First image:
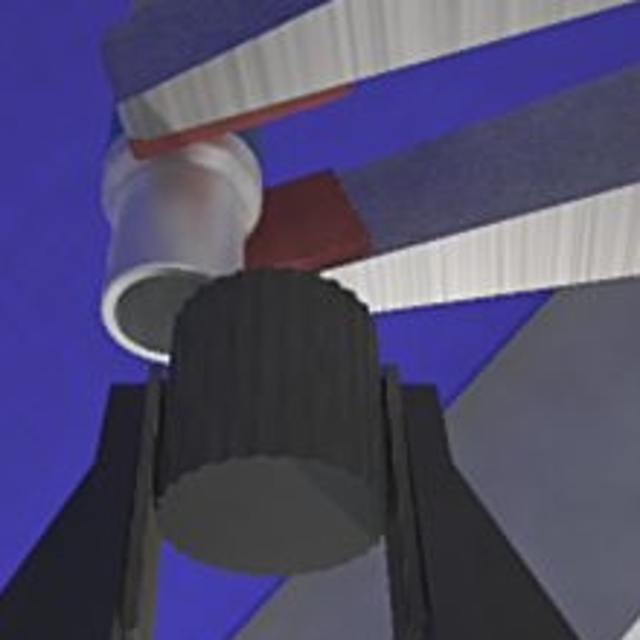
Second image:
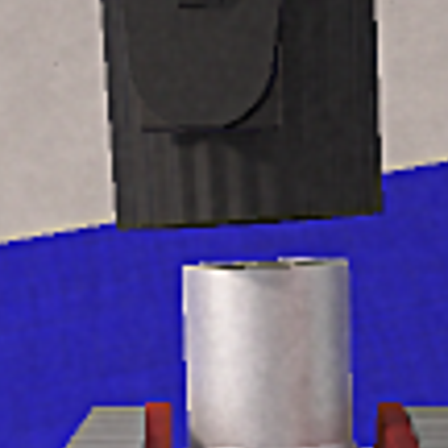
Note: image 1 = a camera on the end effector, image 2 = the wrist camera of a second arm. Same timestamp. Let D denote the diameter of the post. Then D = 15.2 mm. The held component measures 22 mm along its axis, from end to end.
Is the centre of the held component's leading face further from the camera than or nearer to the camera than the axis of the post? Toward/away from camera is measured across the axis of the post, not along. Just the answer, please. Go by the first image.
nearer
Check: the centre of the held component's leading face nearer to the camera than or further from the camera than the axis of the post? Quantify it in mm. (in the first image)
0.9 mm nearer
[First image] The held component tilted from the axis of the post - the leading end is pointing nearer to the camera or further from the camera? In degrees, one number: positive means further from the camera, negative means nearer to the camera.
-1.3
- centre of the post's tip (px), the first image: [171, 317]
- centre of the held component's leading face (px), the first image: [275, 341]
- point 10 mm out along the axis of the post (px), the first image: [165, 388]
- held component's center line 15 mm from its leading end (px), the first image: [273, 458]
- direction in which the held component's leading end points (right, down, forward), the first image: [0.01, -0.83, 0.56]
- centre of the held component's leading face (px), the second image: [248, 222]
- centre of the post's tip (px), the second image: [265, 262]
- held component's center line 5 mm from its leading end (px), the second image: [245, 159]
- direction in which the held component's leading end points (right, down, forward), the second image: [0.06, 0.98, 0.17]
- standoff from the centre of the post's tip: 3.5 mm
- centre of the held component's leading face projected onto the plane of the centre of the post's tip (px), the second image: [250, 265]
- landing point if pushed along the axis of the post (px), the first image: [275, 317]
